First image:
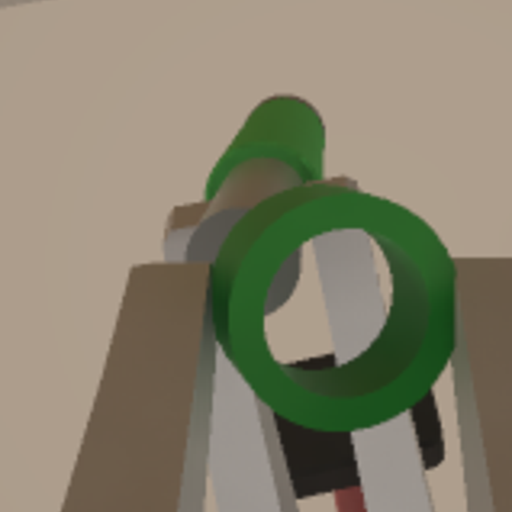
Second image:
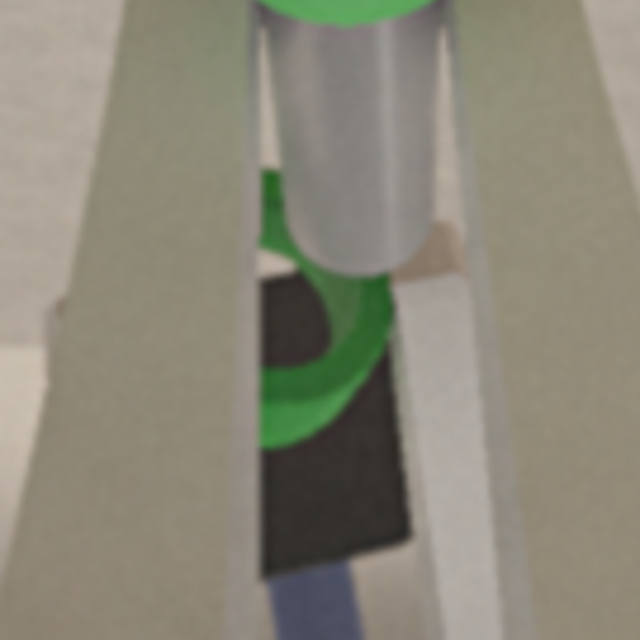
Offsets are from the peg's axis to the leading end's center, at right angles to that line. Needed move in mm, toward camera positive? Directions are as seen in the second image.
-2 mm
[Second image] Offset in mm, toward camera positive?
2 mm
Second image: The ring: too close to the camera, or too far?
Too close
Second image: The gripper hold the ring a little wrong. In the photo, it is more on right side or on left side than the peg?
Left side
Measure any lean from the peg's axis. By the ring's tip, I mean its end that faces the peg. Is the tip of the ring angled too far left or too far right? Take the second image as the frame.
Too far right
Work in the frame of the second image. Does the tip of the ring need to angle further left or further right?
Further left
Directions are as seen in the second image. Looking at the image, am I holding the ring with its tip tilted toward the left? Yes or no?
No
